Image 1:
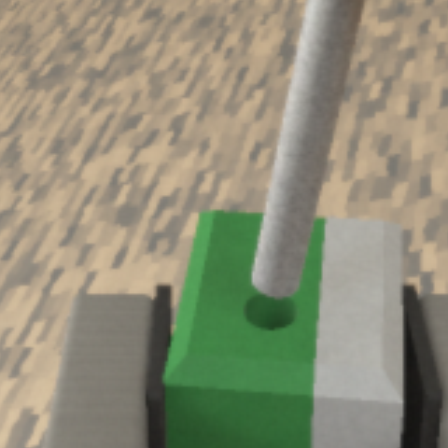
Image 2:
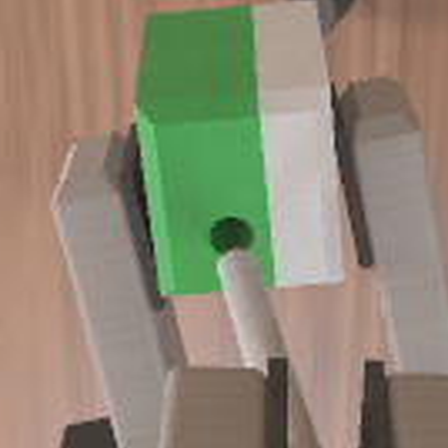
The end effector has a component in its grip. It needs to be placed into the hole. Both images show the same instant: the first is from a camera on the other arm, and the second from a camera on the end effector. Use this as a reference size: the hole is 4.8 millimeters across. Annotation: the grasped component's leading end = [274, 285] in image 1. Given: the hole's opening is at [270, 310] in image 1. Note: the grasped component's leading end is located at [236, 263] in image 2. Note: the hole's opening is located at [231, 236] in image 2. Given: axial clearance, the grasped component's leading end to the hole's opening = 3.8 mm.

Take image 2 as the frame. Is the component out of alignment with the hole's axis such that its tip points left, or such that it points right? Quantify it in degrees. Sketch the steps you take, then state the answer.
Tip at [236, 263]
30 mm back along its center line: [294, 443]
If it were straight, that would be at [240, 446]
The difference has a component of 54.2 px right
At about 11.83 px/mm, that's 54.2 / 11.83 = 4.6 mm
Its rear end leans asin(4.6 / 30) = 9° that way, so its tip points left
So: Left, 9°
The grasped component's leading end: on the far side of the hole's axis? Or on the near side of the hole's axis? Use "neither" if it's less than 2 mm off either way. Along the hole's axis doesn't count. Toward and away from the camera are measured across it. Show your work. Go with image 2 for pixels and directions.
Image 2: tip at [236, 263], hole at [231, 236]
Image 1: tip at [274, 285], hole at [270, 310]
Let g be the gap along the axis, d the offset away from image 2's camera, and s the offset to the right in image 2
s ≈ 0.5 mm
In image 2 it looks 2.7 mm out along the axis: 0.5 g + 0.87 d = 2.7
In image 1 it looks 2.1 mm out along the axis: 0.73 g - 0.67 d - 0.11 s = 2.1
Solving: g = 3.8 mm, d = 0.9 mm
So: neither
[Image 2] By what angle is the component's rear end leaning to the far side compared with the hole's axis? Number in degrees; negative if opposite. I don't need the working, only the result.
0
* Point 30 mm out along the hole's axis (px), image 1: [273, 9]
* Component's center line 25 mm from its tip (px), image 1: [327, 39]
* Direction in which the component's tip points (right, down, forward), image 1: [-0.13, 0.82, 0.55]
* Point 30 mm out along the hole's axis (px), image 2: [234, 409]
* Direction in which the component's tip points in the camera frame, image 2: [-0.18, -0.43, 0.89]
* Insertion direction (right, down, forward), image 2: [-0.03, -0.43, 0.90]
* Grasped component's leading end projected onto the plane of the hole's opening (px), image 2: [235, 244]
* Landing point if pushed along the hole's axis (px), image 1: [274, 318]
